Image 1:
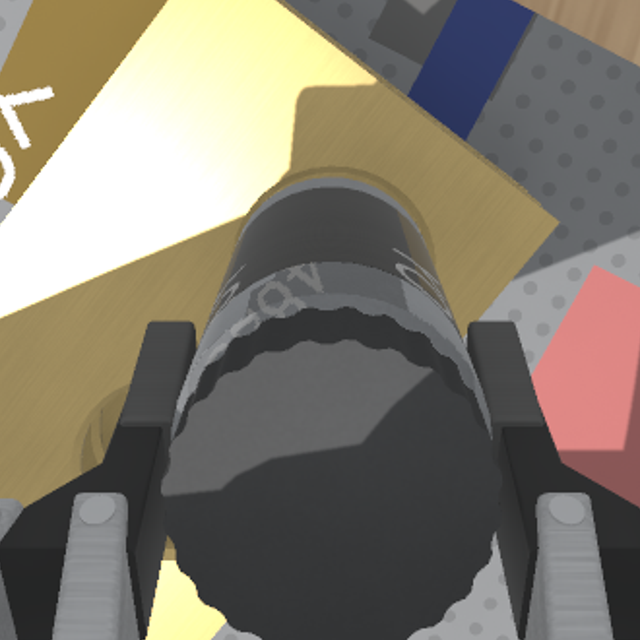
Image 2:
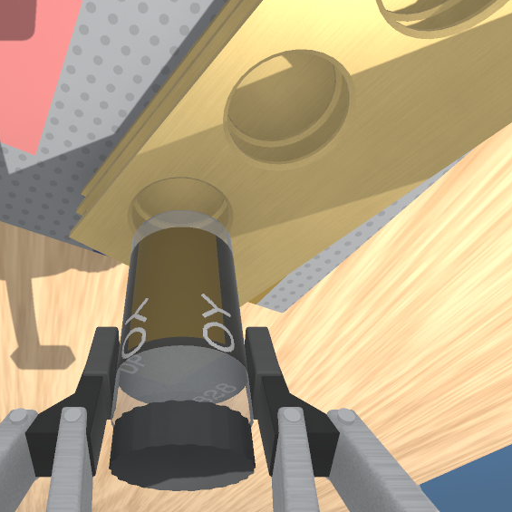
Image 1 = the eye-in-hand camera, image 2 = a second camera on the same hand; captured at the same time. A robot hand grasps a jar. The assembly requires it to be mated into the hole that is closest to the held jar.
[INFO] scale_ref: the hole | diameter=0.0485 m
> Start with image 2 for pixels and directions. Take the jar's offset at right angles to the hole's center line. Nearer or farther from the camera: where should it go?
nearer
